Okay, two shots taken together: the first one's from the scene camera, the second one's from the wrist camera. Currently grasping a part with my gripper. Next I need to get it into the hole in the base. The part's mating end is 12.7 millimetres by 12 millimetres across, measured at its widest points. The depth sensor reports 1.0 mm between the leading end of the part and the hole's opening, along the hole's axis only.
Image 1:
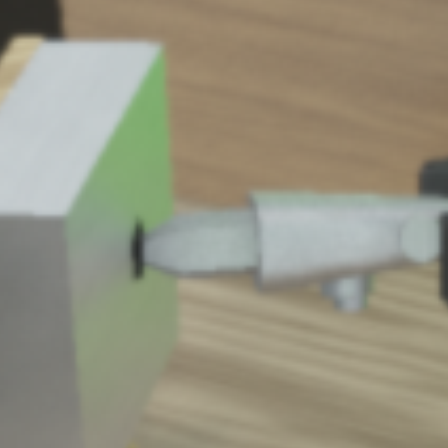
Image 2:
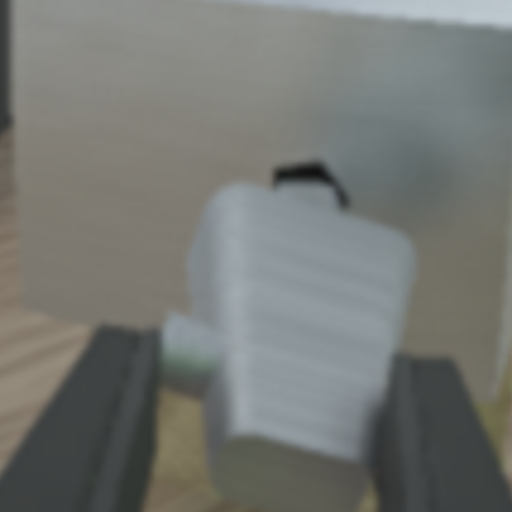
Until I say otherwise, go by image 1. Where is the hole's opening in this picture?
(138, 250)
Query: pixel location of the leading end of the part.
(143, 250)
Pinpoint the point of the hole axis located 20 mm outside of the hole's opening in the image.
(239, 254)
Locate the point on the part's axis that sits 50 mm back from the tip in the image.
(399, 232)
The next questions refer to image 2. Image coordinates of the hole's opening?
(307, 196)
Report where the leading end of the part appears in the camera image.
(305, 199)
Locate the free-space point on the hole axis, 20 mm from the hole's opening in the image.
(262, 249)
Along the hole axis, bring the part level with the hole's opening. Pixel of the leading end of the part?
(307, 196)
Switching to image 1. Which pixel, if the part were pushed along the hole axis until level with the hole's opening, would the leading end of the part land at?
(138, 250)
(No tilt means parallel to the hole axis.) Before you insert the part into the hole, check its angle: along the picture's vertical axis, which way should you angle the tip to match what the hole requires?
Up
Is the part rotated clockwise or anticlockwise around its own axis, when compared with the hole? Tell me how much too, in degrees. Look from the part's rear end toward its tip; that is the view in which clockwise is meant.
clockwise, 18°
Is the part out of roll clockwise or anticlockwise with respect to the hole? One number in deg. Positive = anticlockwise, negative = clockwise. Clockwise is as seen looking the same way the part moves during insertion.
-18
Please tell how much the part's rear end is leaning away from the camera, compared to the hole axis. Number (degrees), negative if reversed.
+15
